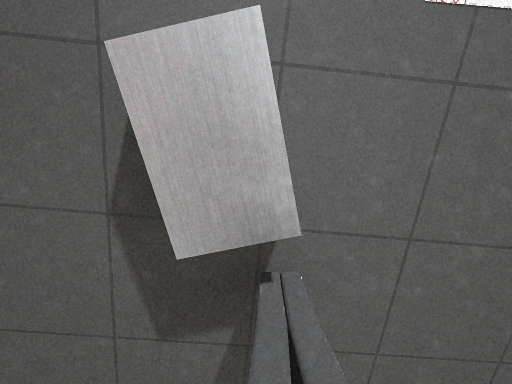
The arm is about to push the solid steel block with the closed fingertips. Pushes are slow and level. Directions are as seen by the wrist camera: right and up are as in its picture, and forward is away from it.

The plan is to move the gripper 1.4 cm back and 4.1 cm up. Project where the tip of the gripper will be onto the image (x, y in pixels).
(281, 188)

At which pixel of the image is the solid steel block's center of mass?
(217, 139)

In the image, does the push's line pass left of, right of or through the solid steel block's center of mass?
Right of it

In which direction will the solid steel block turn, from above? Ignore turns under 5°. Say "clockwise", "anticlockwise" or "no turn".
anticlockwise
